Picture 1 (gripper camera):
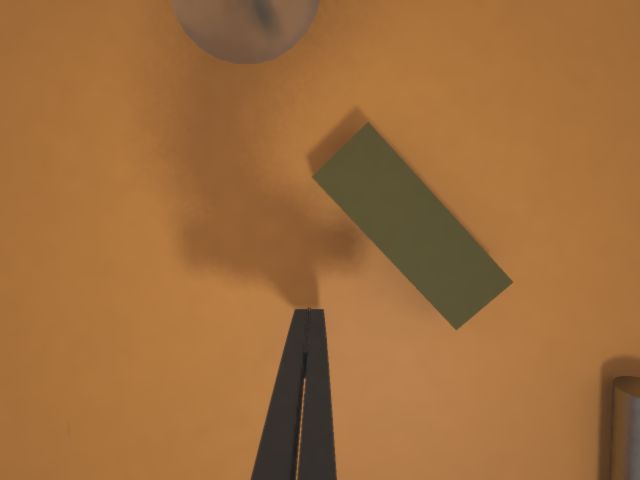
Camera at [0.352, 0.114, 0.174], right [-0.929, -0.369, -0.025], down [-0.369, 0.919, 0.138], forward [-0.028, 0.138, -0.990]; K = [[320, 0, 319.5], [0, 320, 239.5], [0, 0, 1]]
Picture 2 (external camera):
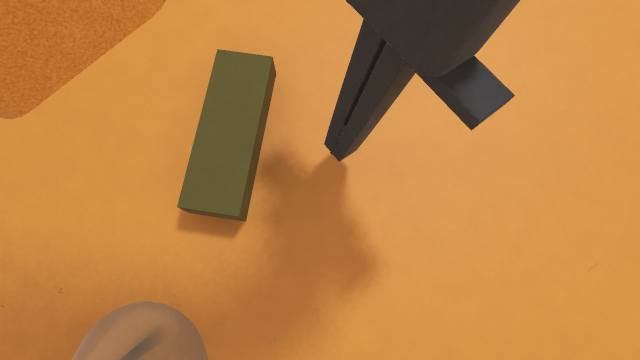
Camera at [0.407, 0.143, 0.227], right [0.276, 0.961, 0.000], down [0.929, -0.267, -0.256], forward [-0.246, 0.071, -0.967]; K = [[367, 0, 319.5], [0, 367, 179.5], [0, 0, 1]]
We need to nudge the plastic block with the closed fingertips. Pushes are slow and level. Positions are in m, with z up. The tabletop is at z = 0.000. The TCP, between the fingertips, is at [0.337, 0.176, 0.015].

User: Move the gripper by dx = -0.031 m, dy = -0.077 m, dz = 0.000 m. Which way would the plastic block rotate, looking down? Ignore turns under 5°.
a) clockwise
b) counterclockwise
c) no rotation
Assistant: a
